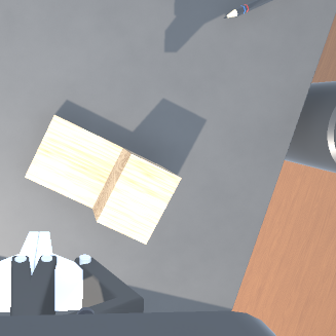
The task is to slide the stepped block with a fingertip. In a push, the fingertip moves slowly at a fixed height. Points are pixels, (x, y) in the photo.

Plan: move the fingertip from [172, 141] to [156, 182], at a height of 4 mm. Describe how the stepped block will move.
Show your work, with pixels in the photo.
In the photo, it goes mostly down.
The center of mass is at [113, 182]. Projected to the push's height, it's at [110, 178].
The push's line passes right of the center of mass.
Pushing down, right of the center of mass, turns it clockwise.
Answer: It slides, and turns clockwise by about 25° (seen from above).
